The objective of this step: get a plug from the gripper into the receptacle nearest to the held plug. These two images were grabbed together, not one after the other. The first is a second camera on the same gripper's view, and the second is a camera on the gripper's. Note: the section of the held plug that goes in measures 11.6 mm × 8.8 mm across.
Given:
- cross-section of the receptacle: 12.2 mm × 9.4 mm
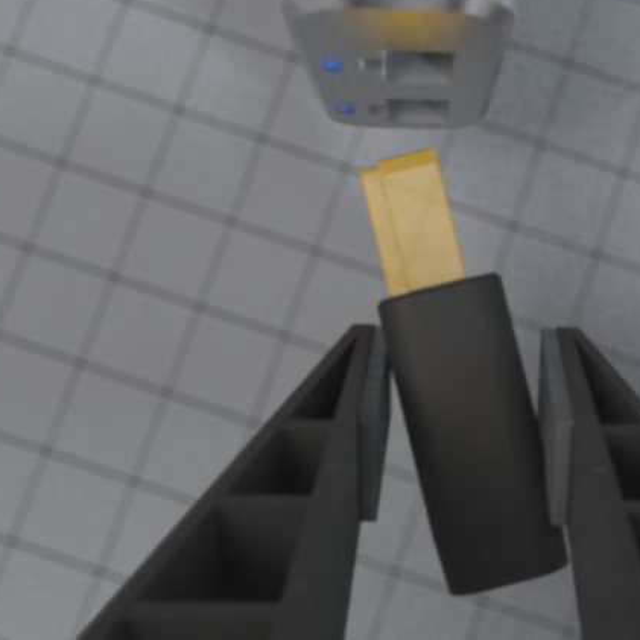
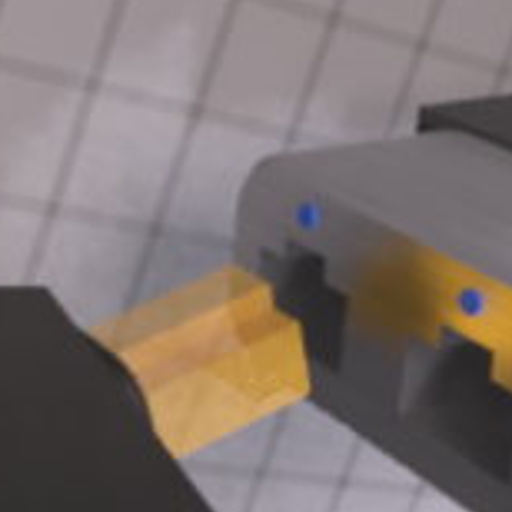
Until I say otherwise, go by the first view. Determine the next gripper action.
Swing the plug's back end 15 degrees left, pivoting on its tip. Turn it 2 degrees clockwise, as seen from its back end. Move the plug 1.1 mm right and 4.4 mm to the far side. Then slide it straight in.

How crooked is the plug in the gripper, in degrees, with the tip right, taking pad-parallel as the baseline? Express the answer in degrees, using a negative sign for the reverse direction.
-15
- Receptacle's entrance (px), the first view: [417, 111]
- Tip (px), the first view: [407, 161]
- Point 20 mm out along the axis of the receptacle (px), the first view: [413, 277]
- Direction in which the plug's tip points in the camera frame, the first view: [-0.24, -0.97, 0.09]
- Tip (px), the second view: [263, 330]
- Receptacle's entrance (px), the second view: [299, 309]
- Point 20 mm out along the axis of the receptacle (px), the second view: [96, 348]
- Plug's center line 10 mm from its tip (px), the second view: [159, 380]
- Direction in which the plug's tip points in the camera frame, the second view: [0.88, -0.37, 0.29]
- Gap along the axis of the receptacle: 6.9 mm
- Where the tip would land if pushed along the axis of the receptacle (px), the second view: [332, 317]
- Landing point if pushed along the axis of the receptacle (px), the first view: [408, 102]
